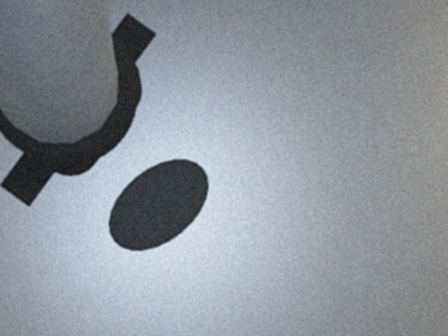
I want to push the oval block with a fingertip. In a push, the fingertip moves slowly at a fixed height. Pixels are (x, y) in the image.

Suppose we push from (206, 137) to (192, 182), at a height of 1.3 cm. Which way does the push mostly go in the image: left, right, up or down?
down

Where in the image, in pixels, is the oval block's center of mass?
(158, 205)

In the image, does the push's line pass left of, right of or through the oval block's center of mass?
Right of it

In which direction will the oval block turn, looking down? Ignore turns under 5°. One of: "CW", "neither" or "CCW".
CW
